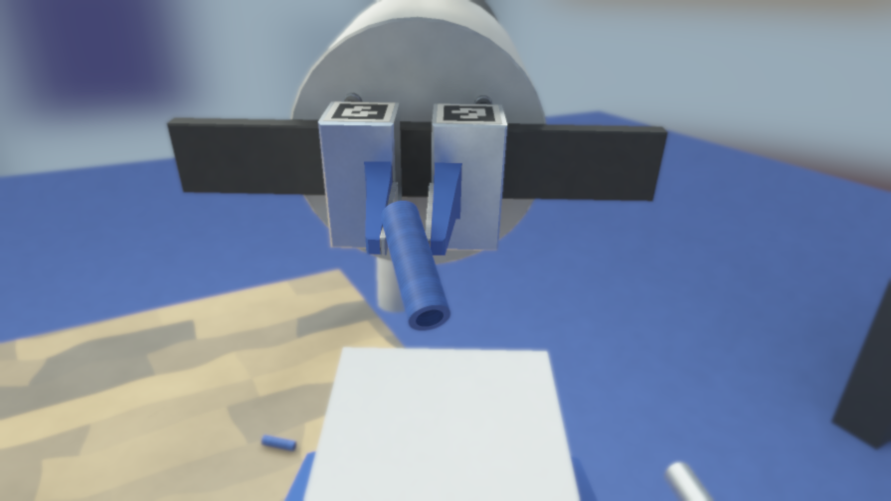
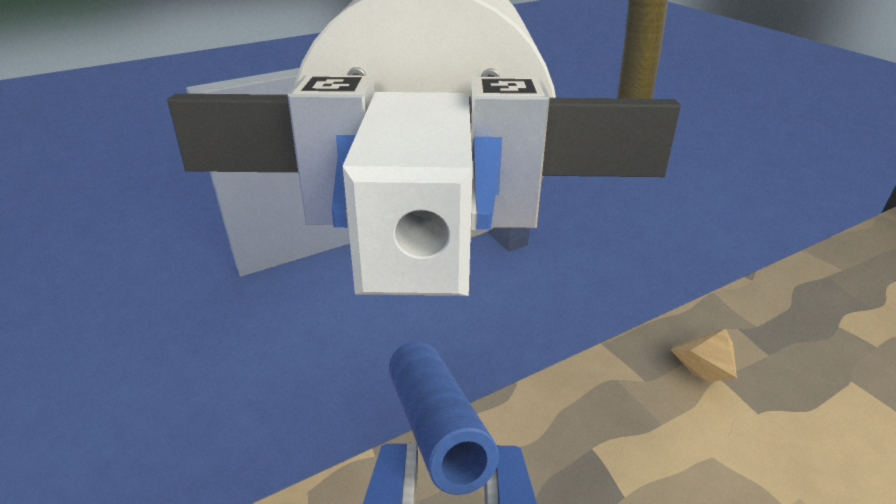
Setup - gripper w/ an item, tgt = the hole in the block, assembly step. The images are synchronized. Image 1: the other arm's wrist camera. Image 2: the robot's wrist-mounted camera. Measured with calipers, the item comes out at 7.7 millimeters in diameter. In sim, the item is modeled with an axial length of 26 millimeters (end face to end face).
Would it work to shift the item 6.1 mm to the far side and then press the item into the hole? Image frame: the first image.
No. That move goes the wrong way. Swing the item's tail end 16° right and 19° to the far side, pivoting on its tip. Move the item 6.1 mm to the near side. Then push it straight in.
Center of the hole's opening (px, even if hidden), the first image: (424, 415)
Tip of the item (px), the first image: (429, 318)
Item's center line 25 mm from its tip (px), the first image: (400, 216)
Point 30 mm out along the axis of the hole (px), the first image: (432, 282)
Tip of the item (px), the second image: (414, 365)
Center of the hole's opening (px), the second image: (421, 234)
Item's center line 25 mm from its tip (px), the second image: (462, 458)
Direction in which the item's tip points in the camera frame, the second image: [-0.26, -0.20, 0.94]
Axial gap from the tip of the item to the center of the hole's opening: 28.1 mm
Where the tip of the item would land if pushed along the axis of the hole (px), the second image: (424, 263)
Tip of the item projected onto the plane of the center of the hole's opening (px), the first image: (422, 448)
